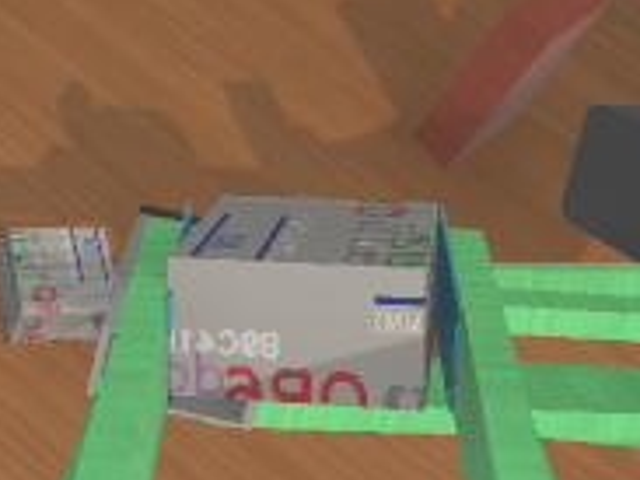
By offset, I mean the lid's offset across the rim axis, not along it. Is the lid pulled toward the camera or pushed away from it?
pulled

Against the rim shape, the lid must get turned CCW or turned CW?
CW

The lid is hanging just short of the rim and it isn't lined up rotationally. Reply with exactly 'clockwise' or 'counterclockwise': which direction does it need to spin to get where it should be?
clockwise

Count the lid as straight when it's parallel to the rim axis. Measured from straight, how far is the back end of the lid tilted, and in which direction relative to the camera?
5°, toward the camera

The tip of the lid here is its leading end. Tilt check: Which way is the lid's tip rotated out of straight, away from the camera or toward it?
The tip is rotated 5° away from the camera.

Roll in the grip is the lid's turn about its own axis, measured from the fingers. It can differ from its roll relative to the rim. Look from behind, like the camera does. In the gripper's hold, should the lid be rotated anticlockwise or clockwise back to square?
It should be rotated clockwise by 2 degrees.

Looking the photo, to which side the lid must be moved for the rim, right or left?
Left

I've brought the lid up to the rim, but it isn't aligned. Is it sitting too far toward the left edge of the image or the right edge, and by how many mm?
The right edge, 21.5 mm

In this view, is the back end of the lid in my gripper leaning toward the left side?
Yes

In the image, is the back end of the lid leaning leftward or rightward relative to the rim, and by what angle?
Leftward, 9°
